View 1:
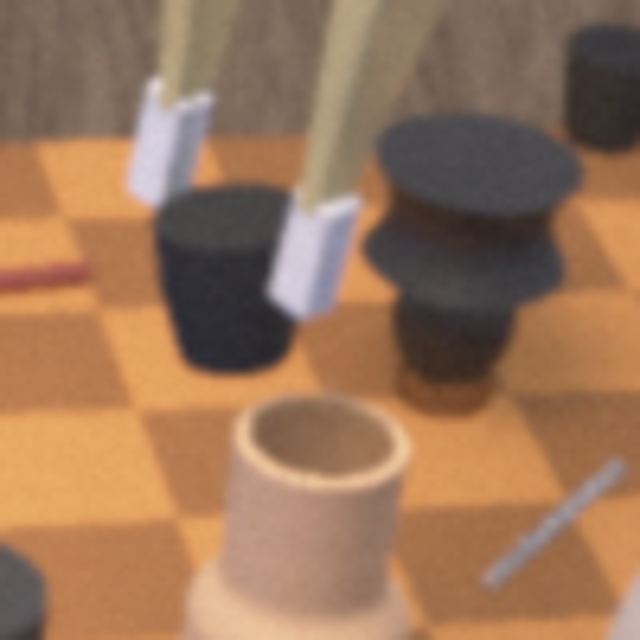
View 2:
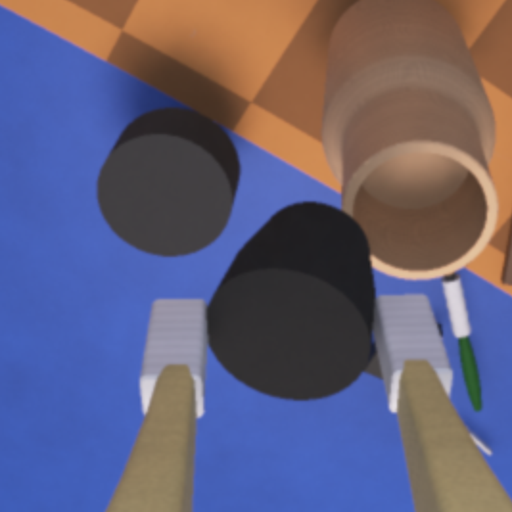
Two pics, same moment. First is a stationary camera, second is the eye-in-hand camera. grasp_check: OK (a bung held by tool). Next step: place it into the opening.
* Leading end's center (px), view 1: [235, 351]
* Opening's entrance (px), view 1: [322, 437]
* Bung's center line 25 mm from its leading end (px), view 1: [231, 230]
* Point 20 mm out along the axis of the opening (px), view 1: [335, 346]
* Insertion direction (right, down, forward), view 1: [-0.06, 0.79, 0.61]
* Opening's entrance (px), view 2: [420, 214]
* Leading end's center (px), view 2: [315, 249]
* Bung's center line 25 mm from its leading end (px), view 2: [289, 327]
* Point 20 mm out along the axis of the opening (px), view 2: [427, 265]
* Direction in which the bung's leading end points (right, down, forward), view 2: [0.21, -0.60, 0.78]
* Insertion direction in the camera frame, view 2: [0.07, -0.56, 0.82]
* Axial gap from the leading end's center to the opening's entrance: 10 mm
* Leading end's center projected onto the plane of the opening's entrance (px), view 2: [317, 225]
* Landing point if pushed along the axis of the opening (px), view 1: [230, 394]
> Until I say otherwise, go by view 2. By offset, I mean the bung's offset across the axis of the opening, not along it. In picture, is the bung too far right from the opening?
No
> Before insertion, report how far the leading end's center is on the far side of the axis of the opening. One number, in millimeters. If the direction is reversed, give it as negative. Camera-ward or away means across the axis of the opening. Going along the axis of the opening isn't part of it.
2
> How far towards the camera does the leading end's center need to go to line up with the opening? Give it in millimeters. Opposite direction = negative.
2
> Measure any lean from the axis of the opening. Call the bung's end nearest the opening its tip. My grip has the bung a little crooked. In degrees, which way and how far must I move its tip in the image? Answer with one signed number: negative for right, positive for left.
8°
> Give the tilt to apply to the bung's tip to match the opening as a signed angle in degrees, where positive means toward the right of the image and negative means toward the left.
-8°
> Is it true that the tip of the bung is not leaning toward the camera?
No
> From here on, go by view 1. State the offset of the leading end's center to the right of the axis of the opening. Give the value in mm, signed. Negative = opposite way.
-18
